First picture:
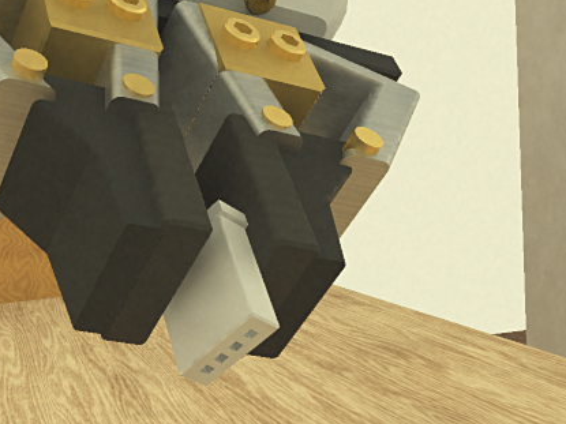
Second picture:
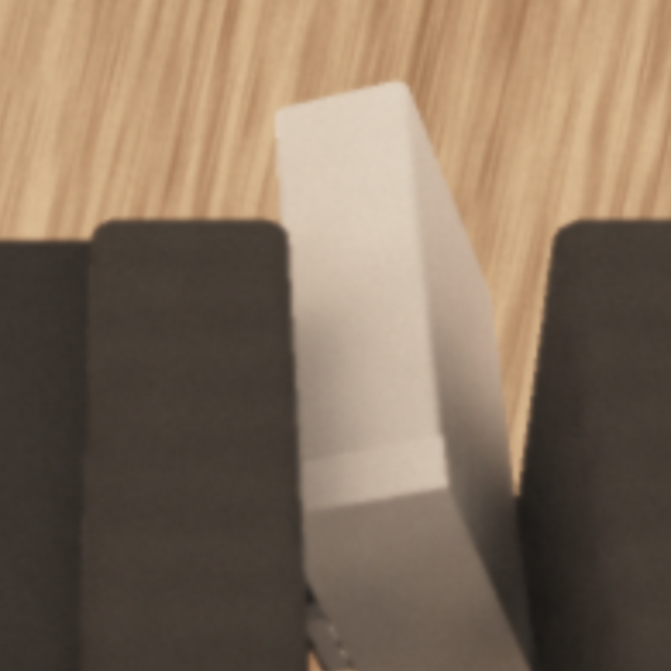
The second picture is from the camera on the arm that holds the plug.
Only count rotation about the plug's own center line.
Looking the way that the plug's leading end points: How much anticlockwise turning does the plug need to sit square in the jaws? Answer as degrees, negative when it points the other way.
-19
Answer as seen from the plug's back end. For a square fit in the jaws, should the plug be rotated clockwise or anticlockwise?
Clockwise
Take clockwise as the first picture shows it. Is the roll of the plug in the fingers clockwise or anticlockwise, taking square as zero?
Clockwise
